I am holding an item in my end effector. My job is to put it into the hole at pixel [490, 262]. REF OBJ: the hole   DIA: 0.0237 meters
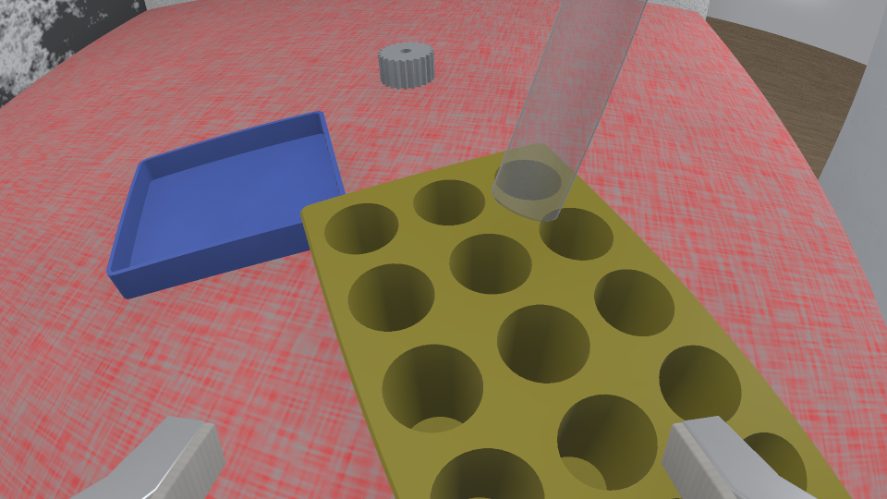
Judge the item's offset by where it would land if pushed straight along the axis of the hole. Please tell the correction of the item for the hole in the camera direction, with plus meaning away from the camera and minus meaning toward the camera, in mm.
-10.3 mm
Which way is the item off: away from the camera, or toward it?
away
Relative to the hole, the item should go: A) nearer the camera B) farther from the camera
A
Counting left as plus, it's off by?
-7.9 mm
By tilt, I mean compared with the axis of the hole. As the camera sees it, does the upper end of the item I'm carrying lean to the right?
Yes
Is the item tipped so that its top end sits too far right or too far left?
right
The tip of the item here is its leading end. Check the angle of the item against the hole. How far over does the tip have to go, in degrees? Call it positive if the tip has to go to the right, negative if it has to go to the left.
+16°
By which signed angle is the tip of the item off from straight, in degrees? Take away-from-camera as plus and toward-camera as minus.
-19°
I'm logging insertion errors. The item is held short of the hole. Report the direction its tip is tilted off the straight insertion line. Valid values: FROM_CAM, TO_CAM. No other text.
TO_CAM
